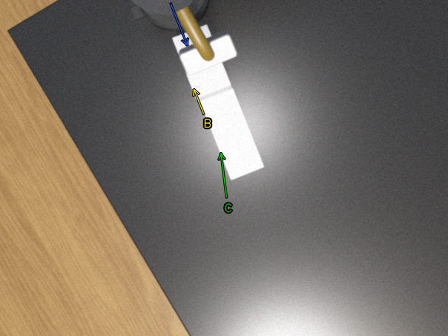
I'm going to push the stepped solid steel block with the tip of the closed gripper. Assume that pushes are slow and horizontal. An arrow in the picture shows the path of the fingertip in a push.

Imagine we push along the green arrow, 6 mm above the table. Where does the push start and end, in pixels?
From (226, 197) to (220, 153)

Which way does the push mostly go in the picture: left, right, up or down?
up

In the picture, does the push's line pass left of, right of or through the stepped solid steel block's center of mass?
Through it

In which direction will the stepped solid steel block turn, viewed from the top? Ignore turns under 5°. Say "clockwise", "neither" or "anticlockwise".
neither
